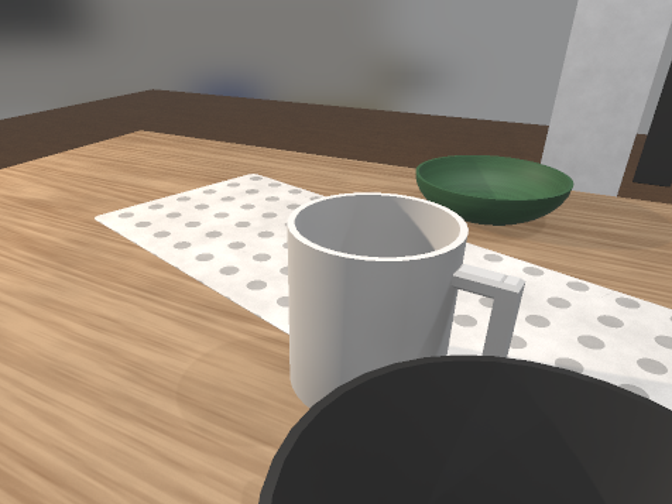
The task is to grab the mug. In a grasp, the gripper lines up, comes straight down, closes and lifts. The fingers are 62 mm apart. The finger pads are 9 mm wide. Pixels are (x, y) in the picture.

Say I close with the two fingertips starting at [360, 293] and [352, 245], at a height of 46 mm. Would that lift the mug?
Yes.
